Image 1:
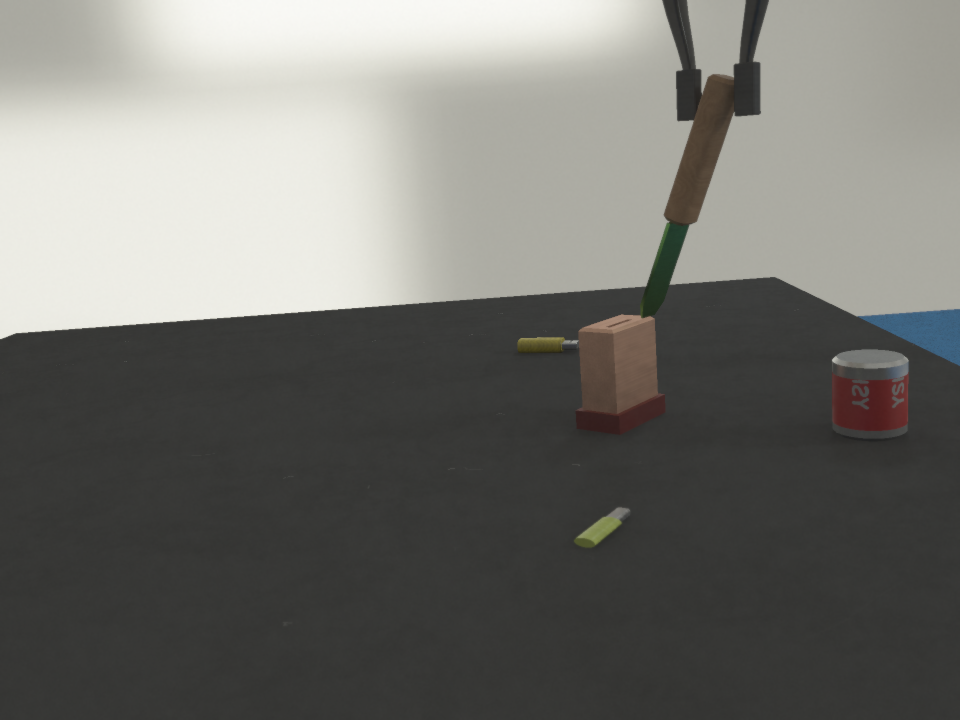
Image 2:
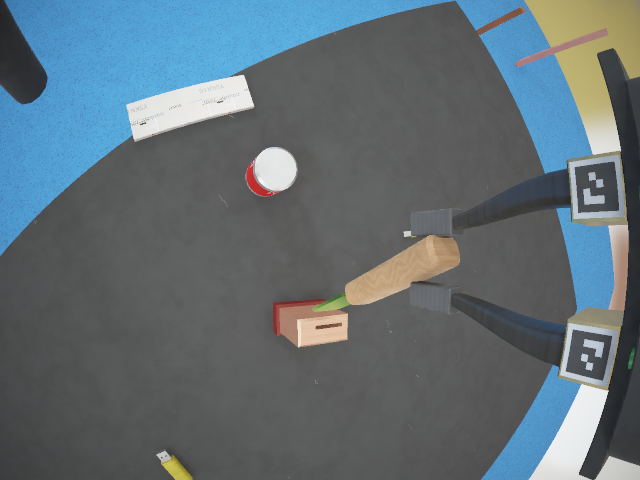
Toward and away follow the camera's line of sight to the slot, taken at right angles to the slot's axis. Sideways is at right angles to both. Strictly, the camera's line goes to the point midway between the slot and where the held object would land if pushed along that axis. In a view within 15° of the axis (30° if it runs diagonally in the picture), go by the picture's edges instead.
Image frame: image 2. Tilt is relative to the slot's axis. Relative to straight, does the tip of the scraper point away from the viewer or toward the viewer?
away
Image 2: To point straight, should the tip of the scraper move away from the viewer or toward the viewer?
toward
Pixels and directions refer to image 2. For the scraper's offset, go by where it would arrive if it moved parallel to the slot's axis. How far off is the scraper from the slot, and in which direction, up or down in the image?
8.4 mm up
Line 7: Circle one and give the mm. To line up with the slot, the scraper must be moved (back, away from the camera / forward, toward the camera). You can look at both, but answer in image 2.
Back, away from the camera, 13.3 mm
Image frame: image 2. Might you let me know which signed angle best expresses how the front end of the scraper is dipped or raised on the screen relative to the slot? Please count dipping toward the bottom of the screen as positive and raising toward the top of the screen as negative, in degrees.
+18°
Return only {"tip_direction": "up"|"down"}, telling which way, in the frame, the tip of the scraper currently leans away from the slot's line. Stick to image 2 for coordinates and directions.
{"tip_direction": "down"}
